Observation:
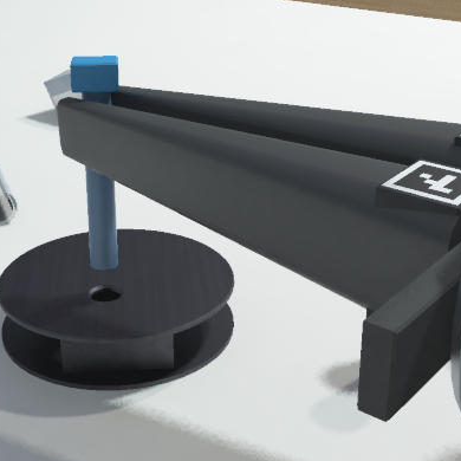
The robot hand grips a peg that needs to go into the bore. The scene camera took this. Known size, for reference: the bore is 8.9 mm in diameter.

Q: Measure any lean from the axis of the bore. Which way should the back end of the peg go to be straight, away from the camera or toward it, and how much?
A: Toward the camera, 4 degrees.
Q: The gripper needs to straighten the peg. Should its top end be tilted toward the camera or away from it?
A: toward
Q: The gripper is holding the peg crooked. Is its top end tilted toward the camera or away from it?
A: away
